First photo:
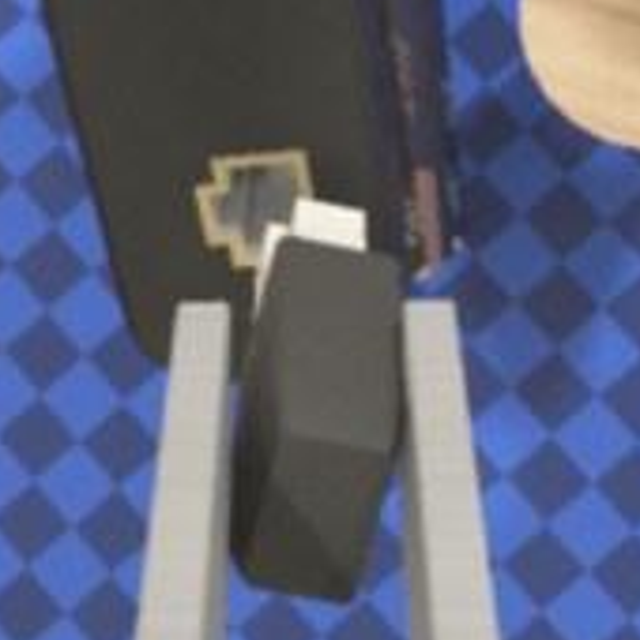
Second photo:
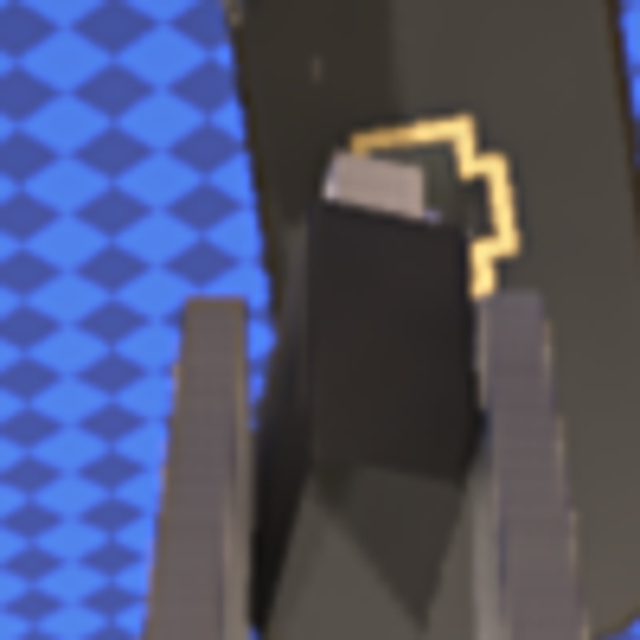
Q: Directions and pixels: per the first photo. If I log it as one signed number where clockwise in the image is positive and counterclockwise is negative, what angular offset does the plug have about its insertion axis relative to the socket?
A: 22°
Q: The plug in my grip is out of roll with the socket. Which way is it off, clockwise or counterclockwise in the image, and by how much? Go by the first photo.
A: Clockwise, by 22°.
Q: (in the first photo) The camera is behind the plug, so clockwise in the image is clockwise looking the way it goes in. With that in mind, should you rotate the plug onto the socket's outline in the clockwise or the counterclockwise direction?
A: Rotate it in the counterclockwise direction.
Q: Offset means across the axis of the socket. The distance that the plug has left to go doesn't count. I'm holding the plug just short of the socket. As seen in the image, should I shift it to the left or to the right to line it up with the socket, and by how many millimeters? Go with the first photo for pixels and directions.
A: To the left, 5 mm
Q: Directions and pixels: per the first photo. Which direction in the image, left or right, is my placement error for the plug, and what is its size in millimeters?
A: Right, 5 mm
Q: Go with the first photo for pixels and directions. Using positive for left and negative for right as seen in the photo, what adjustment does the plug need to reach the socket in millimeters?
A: +5 mm
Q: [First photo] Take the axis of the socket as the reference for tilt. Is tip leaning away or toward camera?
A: away
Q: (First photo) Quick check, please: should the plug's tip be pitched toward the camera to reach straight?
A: Yes
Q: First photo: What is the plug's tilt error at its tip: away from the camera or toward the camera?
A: The tip is off by 14° away from the camera.
